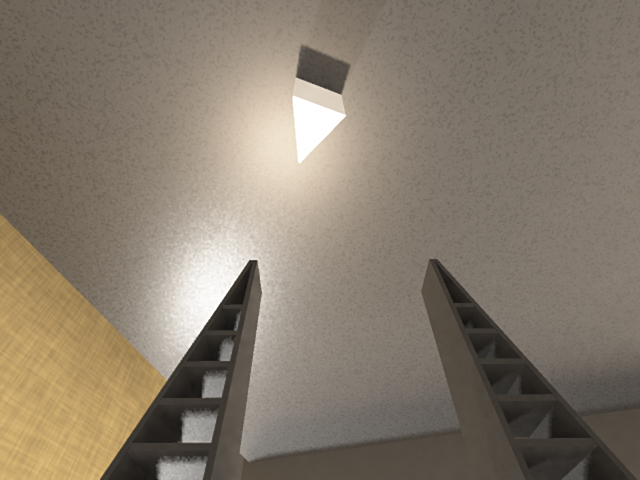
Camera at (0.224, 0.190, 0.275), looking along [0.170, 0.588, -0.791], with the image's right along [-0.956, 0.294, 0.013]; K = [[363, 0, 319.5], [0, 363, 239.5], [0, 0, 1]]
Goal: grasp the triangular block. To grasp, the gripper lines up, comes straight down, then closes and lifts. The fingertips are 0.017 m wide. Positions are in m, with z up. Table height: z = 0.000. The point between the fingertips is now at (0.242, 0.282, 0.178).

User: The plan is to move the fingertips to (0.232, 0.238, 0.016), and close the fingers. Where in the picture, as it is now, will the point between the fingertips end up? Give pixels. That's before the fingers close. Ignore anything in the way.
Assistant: (323, 53)

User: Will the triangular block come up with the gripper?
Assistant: No

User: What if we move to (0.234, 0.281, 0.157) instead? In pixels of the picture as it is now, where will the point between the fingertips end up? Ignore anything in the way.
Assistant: (357, 235)

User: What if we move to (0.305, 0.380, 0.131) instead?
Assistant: (283, 352)

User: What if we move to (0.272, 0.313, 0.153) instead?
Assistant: (294, 298)

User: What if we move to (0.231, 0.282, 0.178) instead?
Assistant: (371, 269)
